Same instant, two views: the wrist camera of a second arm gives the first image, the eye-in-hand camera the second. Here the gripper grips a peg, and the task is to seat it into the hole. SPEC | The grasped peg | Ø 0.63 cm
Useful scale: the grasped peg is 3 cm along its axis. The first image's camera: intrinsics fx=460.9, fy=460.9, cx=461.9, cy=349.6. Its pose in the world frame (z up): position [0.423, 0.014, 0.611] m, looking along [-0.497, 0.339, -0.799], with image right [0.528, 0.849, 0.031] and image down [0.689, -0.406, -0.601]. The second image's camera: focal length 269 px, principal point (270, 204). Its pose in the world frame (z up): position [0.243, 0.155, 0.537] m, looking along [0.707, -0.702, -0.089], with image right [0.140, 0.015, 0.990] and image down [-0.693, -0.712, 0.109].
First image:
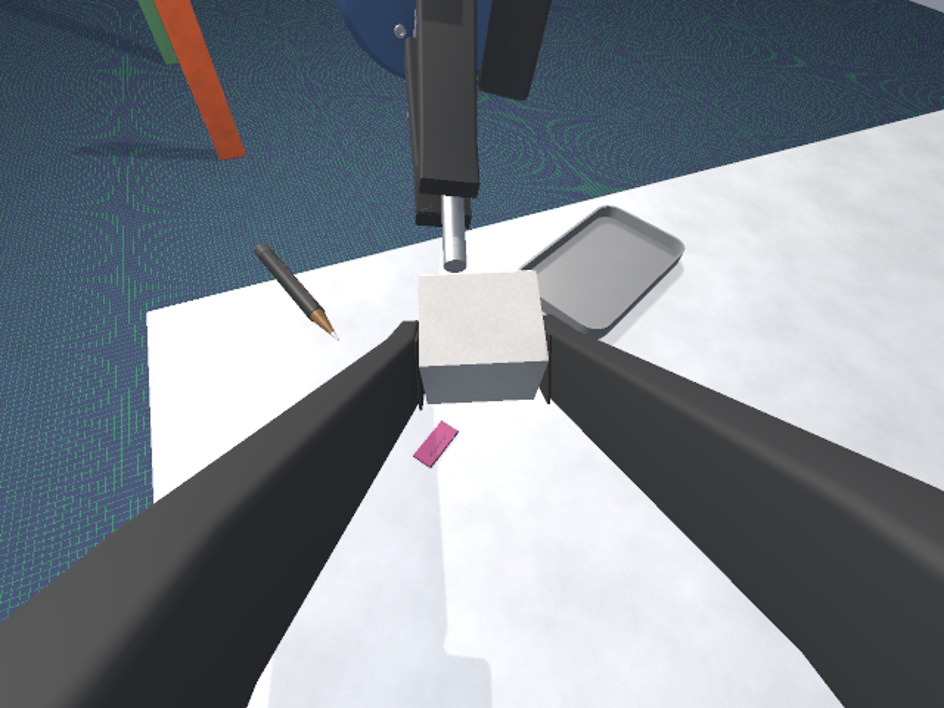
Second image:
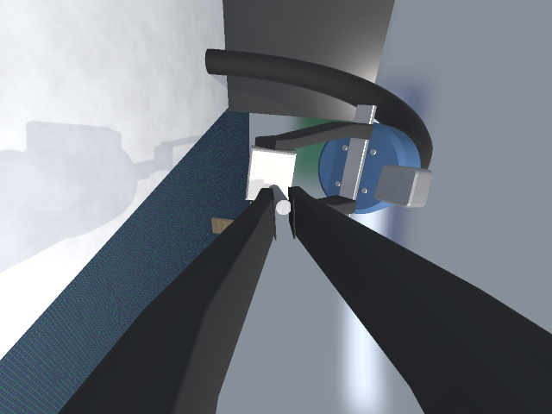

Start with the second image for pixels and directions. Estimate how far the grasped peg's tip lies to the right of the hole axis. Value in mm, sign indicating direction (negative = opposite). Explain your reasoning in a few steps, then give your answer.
Tip at (273, 190), hole at (267, 189)
Gap along the axis ≈ 9.0 mm
Pushed straight in, it lands at (272, 186)
Its miss has a component of 5.0 px right
Scale that way ≈ 1.84 px/mm
Offset = 5.0 / 1.84 = 2.7 mm
Final answer: 2.7

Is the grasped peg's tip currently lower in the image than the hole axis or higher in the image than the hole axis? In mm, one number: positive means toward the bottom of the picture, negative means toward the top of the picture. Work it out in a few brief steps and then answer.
Tip at (273, 190), hole at (267, 189)
Gap along the axis ≈ 9.0 mm
Pushed straight in, it lands at (272, 186)
Its miss has a component of 2.7 px toward the top of the picture
Scale that way ≈ 1.8 px/mm
Offset = 2.7 / 1.8 = 1.5 mm
Final answer: -1.5

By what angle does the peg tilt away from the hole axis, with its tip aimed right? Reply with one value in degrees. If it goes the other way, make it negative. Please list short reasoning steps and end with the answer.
Tip at (273, 190)
20 mm back along its center line: (280, 201)
If it were straight, that would be at (277, 201)
The difference has a component of 2.4 px right
At about 2.26 px/mm, that's 2.4 / 2.26 = 1.1 mm
Its rear end leans asin(1.1 / 20) = 3° that way, so its tip points left
Final answer: -3
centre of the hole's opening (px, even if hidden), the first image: (449, 300)
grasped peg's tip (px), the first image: (455, 266)
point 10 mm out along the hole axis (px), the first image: (448, 269)
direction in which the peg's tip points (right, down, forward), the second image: [-0.12, -0.28, 0.95]
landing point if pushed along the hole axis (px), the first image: (456, 294)
